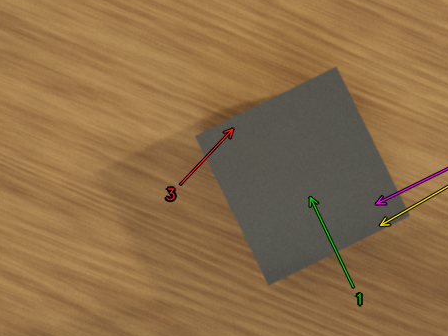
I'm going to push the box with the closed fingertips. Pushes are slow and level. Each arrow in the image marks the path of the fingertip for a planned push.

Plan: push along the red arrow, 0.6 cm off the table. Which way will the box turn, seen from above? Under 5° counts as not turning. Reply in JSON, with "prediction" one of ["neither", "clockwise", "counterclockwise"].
{"prediction": "clockwise"}
